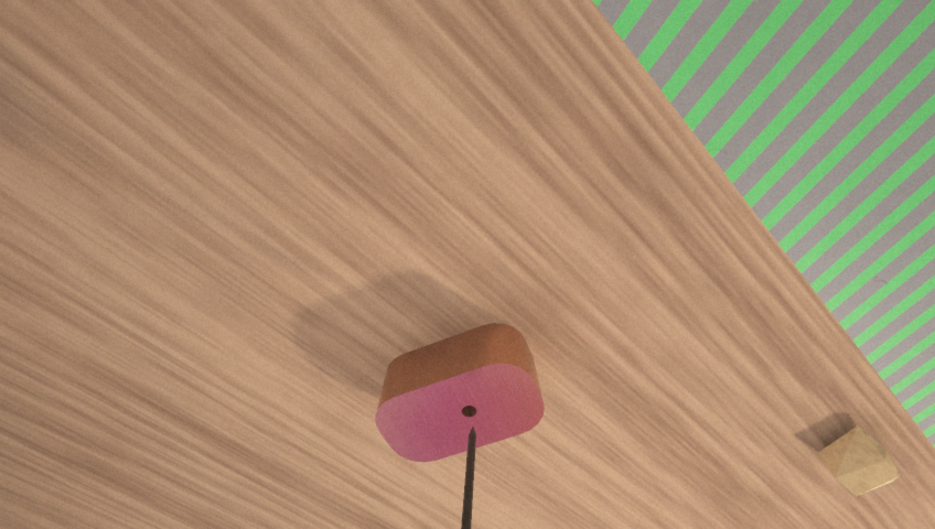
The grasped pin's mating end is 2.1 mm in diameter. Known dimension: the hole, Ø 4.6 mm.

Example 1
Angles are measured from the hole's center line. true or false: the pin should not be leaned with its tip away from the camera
true
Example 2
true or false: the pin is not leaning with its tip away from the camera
false
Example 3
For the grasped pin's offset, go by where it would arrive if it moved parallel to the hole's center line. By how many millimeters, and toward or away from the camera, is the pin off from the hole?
4.8 mm toward the camera.
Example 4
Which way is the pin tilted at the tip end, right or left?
Right
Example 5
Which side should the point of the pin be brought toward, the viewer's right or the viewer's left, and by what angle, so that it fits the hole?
The viewer's left, 4°
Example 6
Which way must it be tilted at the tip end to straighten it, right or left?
left
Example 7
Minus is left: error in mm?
1.0 mm
